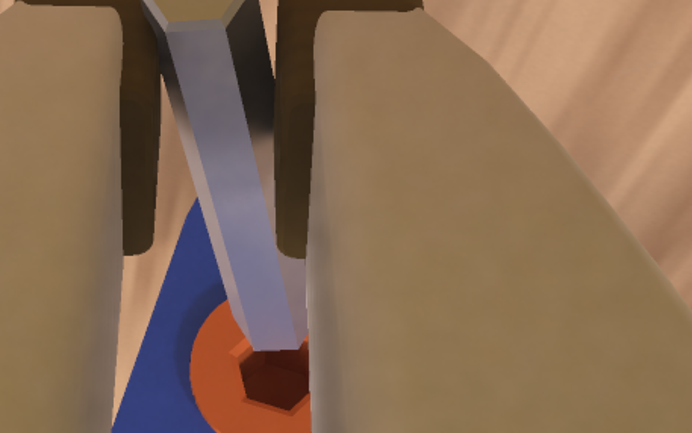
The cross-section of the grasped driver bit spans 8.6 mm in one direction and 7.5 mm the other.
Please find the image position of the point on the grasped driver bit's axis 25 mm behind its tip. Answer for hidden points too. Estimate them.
(246, 194)
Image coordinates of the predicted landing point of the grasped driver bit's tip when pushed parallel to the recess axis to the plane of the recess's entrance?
(272, 362)
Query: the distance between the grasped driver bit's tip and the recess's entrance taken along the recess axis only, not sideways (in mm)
12
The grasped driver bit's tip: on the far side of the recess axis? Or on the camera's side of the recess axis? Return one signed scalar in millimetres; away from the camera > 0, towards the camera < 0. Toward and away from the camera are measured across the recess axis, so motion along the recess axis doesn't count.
0
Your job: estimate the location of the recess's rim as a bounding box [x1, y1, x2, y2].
[238, 328, 319, 406]
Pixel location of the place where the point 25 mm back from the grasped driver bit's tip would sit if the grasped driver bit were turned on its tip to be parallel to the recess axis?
(288, 202)
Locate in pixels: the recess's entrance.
(278, 367)
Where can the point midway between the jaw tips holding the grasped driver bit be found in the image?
(218, 54)
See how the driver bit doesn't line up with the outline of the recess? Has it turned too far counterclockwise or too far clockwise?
counterclockwise
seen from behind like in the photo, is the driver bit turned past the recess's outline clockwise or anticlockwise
anticlockwise
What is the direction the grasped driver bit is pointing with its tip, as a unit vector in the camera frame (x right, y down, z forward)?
[0.14, 0.59, 0.80]
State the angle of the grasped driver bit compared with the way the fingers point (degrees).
70
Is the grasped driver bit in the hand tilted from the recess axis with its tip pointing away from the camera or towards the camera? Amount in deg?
1° towards
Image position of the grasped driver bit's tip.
(276, 317)
